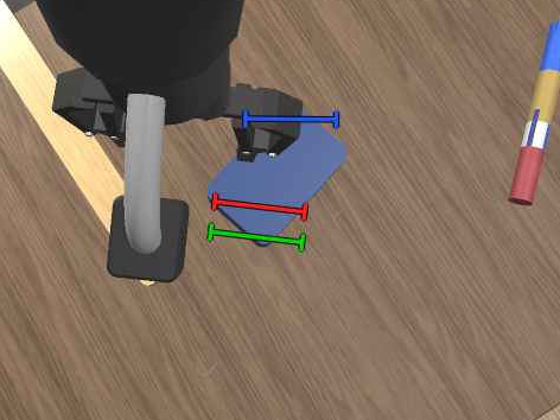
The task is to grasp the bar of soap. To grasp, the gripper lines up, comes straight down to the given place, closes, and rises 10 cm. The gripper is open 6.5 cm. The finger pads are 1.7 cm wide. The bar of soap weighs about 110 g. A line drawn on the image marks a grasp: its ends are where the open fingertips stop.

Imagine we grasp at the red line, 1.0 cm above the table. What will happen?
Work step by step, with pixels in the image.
Open fingertips: (214, 201) and (304, 212)
Way in: a finger hits the bar of soap at (308, 196).
Answer: A finger hits the bar of soap on the way in.
